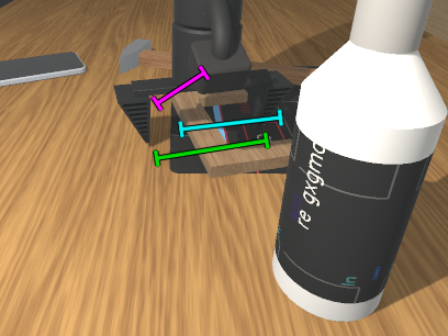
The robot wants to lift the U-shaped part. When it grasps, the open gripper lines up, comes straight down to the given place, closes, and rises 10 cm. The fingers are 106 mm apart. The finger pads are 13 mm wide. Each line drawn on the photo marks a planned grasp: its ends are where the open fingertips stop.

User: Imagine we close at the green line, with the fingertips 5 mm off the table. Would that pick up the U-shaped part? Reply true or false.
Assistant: true
